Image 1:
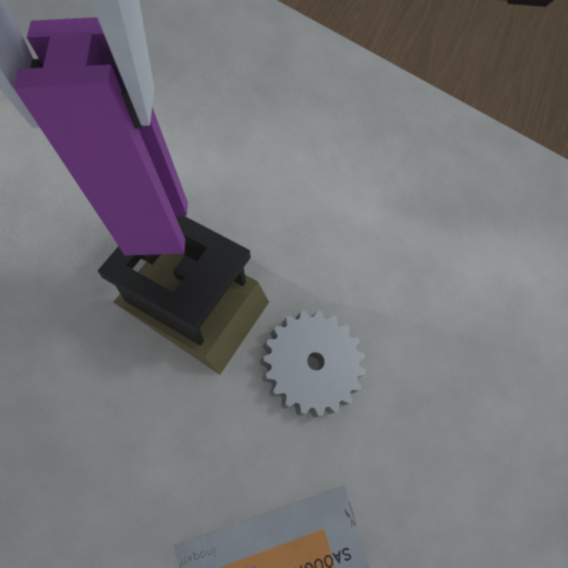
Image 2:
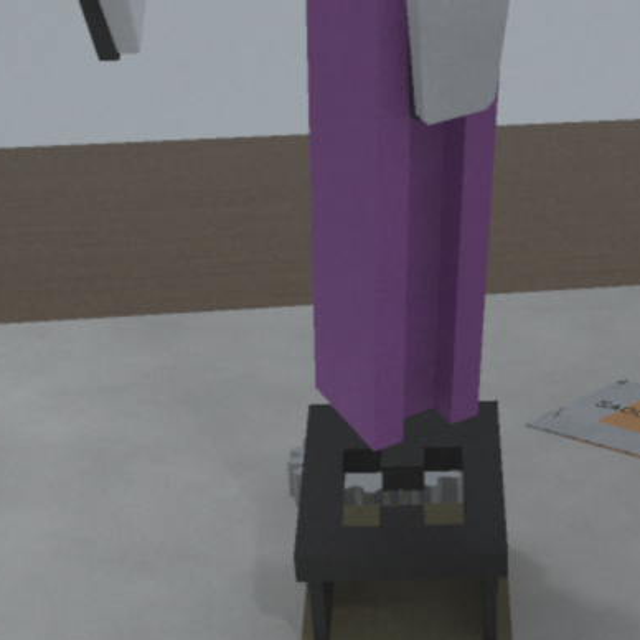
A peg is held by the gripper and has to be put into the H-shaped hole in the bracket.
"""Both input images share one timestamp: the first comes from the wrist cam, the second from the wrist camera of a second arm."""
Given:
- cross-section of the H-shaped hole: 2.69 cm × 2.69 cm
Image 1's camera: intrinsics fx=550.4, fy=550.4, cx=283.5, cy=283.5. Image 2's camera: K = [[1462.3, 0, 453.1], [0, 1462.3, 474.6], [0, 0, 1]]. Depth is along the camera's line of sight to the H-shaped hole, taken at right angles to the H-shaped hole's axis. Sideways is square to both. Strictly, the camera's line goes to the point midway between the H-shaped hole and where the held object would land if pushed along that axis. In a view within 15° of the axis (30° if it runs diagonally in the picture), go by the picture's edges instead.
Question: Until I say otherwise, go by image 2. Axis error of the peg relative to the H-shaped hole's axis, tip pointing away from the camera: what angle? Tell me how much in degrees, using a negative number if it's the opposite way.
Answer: 1
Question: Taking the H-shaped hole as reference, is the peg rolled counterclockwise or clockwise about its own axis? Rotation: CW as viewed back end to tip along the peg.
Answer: Counterclockwise
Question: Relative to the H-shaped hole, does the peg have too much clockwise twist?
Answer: No.
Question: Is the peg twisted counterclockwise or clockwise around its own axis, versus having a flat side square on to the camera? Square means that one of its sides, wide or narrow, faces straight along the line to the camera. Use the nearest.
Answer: Counterclockwise
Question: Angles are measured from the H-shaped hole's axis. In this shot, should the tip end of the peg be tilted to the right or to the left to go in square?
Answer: It should be tilted to the right.
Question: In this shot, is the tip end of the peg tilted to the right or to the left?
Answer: It's tilted to the left.
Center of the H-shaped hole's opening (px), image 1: (166, 256)
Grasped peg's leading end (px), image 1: (156, 228)
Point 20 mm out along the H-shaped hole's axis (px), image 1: (157, 232)
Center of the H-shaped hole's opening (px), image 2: (402, 485)
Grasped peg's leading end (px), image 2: (395, 400)
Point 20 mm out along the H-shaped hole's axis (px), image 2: (398, 412)
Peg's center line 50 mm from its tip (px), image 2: (399, 188)
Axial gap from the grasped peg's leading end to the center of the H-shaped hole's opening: 23.0 mm
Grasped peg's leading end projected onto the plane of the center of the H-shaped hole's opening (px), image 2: (400, 485)
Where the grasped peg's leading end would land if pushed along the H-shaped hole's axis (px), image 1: (167, 255)
